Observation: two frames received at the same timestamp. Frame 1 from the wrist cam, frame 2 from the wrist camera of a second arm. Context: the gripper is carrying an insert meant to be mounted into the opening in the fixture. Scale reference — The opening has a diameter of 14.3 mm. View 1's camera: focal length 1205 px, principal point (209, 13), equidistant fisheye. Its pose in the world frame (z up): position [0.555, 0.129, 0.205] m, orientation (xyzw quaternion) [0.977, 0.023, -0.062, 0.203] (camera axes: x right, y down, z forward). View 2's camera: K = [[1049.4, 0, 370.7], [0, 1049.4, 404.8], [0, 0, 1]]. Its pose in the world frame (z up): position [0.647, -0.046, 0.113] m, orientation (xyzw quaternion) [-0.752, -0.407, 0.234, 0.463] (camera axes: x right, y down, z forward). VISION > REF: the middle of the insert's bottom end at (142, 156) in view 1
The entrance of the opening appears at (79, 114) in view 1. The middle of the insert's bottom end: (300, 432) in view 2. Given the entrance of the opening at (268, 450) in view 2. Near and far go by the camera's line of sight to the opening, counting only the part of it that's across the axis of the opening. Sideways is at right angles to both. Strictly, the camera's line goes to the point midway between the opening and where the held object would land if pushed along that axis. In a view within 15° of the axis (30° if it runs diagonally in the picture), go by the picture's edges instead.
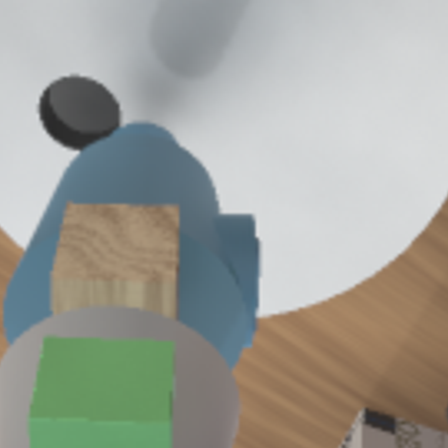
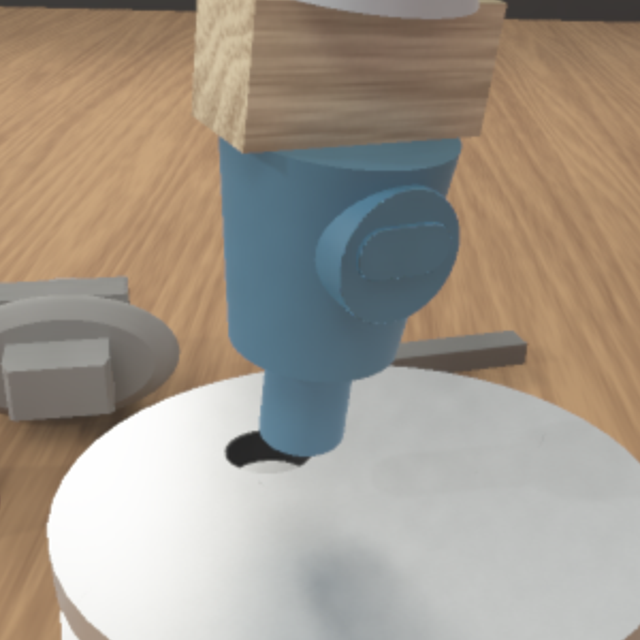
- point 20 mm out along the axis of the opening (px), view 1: (51, 172)
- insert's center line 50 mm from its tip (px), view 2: (342, 117)
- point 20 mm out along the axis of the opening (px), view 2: (266, 343)
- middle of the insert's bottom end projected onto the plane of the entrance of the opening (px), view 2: (301, 487)
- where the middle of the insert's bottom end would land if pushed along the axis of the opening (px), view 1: (152, 127)
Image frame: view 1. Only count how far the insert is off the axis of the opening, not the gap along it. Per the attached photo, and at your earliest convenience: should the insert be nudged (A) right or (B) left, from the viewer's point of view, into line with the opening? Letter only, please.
B
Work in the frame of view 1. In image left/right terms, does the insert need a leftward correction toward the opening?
Yes
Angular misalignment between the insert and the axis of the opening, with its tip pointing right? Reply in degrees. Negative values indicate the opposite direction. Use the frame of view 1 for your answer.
-6
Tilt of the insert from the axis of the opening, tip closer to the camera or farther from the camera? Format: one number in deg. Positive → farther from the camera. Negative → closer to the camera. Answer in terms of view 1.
+6
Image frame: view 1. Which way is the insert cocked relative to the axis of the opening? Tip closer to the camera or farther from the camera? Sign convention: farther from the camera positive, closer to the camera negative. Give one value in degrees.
+6
